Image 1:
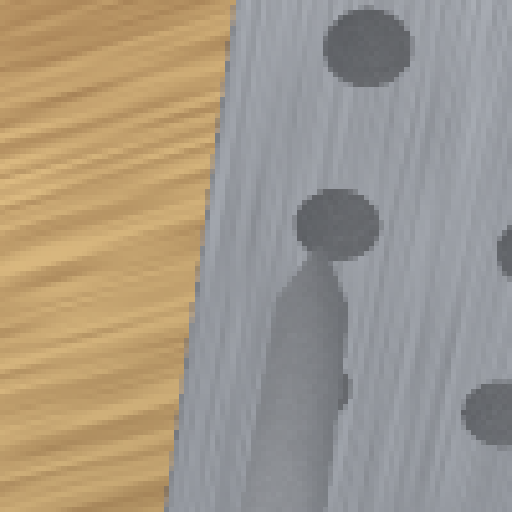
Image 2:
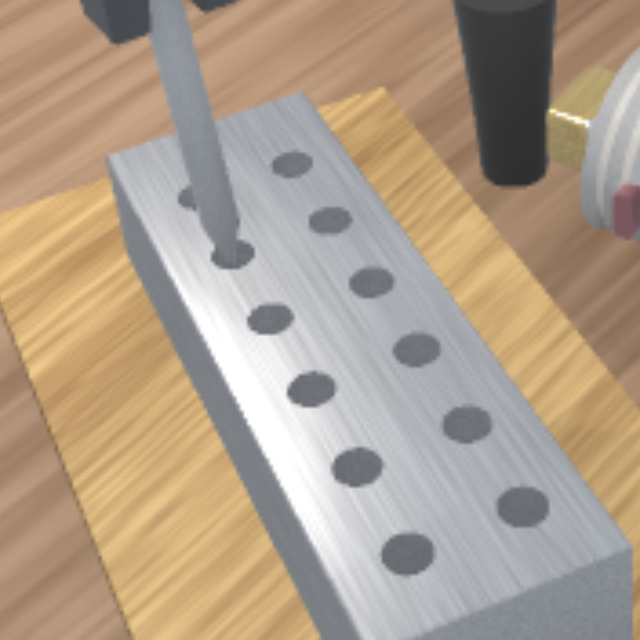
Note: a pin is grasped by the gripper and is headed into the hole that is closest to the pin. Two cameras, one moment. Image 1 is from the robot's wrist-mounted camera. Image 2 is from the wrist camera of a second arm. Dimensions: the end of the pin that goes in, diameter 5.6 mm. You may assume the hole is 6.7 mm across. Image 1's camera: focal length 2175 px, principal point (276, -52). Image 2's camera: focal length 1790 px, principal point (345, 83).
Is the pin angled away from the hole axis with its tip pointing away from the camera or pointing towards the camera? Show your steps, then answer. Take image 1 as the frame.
Tip at (320, 250)
20 mm back along its center line: (297, 405)
If it were straight, that would be at (314, 412)
The difference has a component of 6.2 px towards the camera
At about 11.56 px/mm, that's 6.2 / 11.56 = 0.5 mm
Its tail end leans asin(0.5 / 20) = 1° that way, so its tip points away from the camera
Final answer: Away
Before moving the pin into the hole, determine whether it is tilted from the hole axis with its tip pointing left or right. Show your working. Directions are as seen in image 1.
Tip at (320, 250)
20 mm back along its center line: (297, 405)
If it were straight, that would be at (314, 412)
The difference has a component of 16.5 px left
At about 14.36 px/mm, that's 16.5 / 14.36 = 1.1 mm
Its tail end leans asin(1.1 / 20) = 3° that way, so its tip points right
Final answer: Right
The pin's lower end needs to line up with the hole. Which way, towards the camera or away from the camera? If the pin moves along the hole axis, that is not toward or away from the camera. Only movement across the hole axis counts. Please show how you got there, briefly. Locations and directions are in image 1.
Image 1: tip at (320, 250), hole at (337, 225)
Image 2: tip at (232, 265), hole at (233, 254)
Let g be the gap along the axis, d the offset away from image 1's camera, and s the offset to the right in image 1
s ≈ -1.2 mm
In image 1 it looks 2.0 mm out along the axis: 0.55 g + 0.84 d + 0.01 s = 2.0
In image 2 it looks -1.5 mm out along the axis: 0.76 g - 0.61 d + 0.22 s = -1.5
Solving: g = 0.2 mm, d = 2.3 mm
Final answer: Towards
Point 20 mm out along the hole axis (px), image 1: (332, 385)
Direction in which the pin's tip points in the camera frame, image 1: [0.10, -0.41, 0.91]
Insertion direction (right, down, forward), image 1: [0.04, -0.44, 0.90]
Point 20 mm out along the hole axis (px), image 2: (214, 149)
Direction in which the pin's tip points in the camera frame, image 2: [0.16, 0.80, 0.58]
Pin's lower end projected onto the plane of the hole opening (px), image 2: (232, 266)
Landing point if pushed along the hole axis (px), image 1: (320, 249)
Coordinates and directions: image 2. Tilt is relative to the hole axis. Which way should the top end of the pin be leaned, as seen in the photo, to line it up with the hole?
Right
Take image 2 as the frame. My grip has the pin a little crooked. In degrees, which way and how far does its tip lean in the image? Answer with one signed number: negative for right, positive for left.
-4°
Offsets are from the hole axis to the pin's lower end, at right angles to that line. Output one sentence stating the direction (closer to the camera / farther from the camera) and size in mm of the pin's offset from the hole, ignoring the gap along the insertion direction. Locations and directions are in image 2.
The pin is 2.5 mm closer to the camera.
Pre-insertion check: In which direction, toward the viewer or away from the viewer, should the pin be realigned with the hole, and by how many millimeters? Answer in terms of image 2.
Away from the viewer, 2.5 mm
